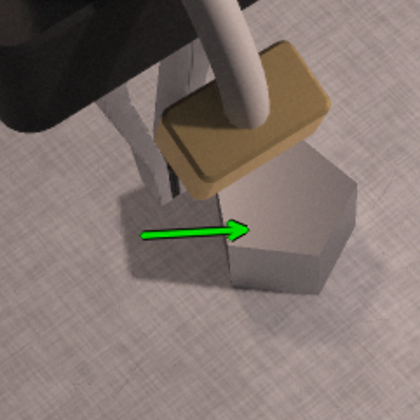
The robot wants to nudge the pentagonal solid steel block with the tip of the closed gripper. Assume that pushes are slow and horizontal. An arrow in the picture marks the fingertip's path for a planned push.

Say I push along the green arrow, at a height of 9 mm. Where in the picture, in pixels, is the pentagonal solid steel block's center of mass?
(282, 217)

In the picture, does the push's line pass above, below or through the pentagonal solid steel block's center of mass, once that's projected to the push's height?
Through it

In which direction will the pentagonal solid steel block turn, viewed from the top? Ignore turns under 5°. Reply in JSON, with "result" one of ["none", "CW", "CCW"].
{"result": "none"}
